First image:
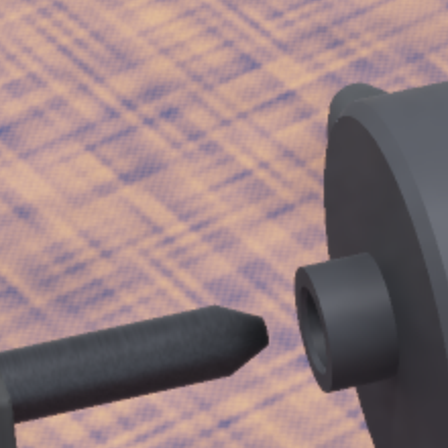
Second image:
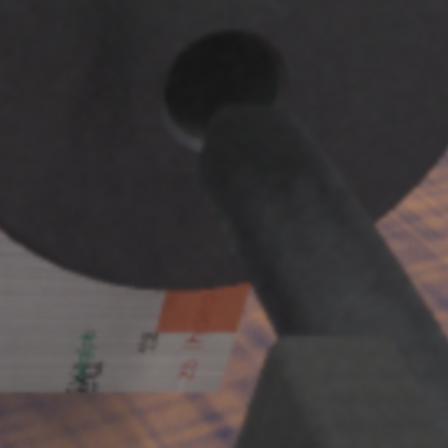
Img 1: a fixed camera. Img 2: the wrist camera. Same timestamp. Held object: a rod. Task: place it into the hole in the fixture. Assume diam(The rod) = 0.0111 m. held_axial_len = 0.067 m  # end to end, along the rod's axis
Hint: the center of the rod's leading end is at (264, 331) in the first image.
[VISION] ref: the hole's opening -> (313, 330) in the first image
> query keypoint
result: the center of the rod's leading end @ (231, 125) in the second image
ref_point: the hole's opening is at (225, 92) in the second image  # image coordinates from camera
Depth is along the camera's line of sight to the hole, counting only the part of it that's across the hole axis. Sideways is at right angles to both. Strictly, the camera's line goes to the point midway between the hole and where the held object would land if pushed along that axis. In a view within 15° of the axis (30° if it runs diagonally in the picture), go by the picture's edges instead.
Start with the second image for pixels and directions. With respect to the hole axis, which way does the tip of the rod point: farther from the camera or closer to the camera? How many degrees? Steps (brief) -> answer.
Tip at (231, 125)
20 mm back along its center line: (309, 250)
If it were straight, that would be at (309, 250)
The difference has a component of 0.0 px farther from the camera
At about 9.39 px/mm, that's 0.0 / 9.39 = 0.0 mm
Its back end leans asin(0.0 / 20) = 0° that way
So: 0 degrees
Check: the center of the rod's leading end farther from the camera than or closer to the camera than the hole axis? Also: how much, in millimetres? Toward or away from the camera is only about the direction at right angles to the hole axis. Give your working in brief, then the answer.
The second image: tip at (231, 125), hole at (225, 92)
The first image: tip at (264, 331), hole at (313, 330)
Let g be the gap along the axis, d the offset away from the second image's camera, and s the offset to the right in the second image
s ≈ -1.2 mm
In the second image it looks 2.8 mm out along the axis: 0.56 g + 0.83 d + 0.01 s = 2.8
In the first image it looks 7.2 mm out along the axis: 0.98 g - 0.21 s = 7.2
Solving: g = 7.1 mm, d = -1.4 mm
So: closer, 1.4 mm
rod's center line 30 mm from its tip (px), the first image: (73, 373)
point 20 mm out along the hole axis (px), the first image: (186, 358)
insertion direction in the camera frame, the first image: [0.96, -0.21, 0.18]
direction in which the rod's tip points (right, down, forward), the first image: [0.96, -0.21, 0.18]
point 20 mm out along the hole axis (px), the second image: (298, 204)
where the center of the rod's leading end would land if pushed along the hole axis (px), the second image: (208, 89)
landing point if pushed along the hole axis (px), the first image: (309, 321)
